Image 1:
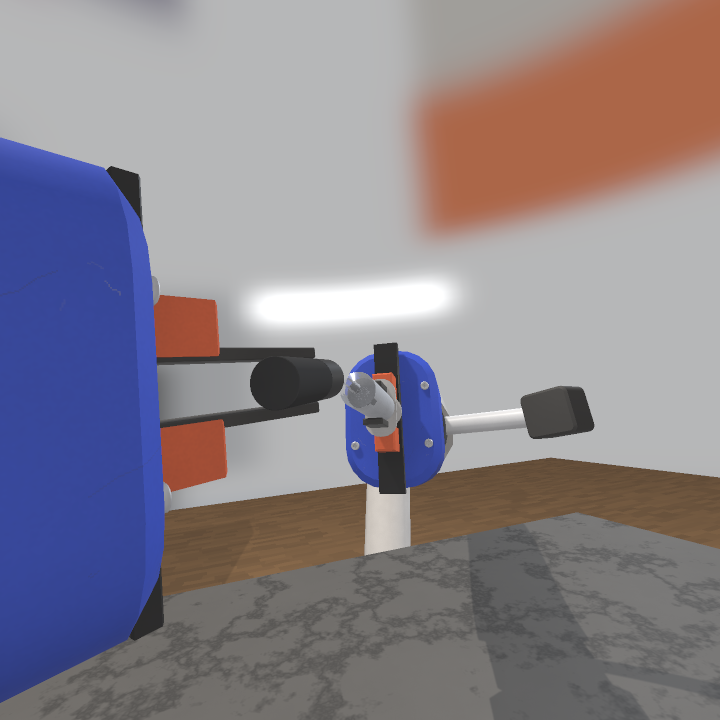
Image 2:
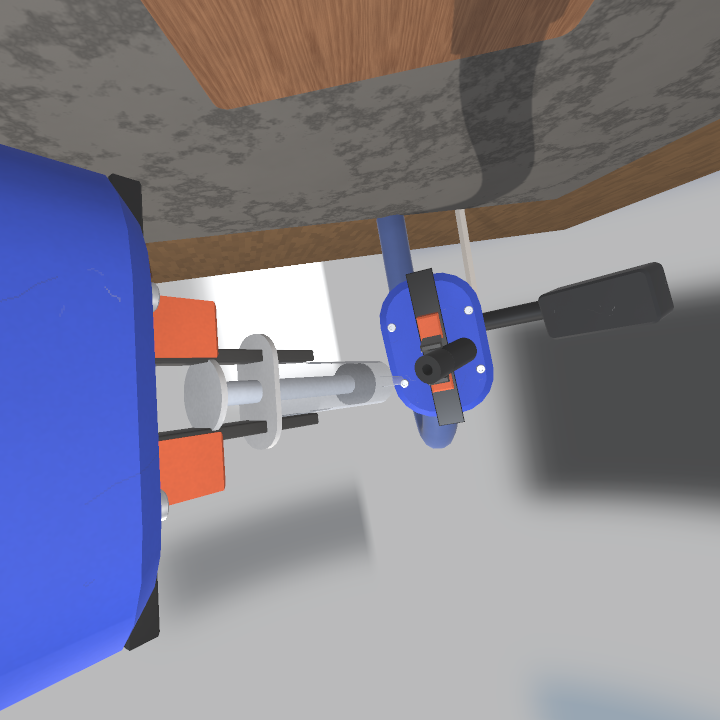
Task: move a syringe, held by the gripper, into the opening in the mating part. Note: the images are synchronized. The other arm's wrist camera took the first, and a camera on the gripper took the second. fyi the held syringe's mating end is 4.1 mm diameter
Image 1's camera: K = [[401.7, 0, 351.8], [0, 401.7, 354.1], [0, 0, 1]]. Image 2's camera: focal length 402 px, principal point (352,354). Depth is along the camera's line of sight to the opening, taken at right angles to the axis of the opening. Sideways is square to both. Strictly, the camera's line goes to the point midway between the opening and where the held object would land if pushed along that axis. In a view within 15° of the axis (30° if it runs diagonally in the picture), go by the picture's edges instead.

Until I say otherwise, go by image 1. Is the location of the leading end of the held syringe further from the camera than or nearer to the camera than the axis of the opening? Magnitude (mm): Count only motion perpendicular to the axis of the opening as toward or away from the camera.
Nearer, 1.4 mm
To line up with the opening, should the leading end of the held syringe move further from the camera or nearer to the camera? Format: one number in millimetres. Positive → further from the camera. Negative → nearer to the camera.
1.4
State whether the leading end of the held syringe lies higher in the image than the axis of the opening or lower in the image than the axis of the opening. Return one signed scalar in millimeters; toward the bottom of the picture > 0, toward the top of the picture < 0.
2.0
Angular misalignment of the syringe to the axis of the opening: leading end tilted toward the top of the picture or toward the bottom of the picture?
Up
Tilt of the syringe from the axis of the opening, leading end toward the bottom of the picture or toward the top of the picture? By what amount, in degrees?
Up, 13.6°
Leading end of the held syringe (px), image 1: (348,382)
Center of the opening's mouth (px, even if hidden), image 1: (325,379)
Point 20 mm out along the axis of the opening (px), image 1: (342,377)
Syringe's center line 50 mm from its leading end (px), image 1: (375,403)
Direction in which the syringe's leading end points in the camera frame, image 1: [-0.25, -0.27, -0.93]
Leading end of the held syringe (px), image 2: (400,380)
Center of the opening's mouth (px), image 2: (427,369)
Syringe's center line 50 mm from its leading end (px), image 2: (300,387)
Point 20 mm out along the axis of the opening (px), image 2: (402,383)
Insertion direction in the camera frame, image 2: [0.63, -0.23, 0.74]
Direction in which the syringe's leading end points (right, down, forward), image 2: [0.67, 0.00, 0.74]
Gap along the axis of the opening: 22.8 mm
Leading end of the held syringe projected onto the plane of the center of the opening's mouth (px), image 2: (429,365)
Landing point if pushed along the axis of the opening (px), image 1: (330,384)
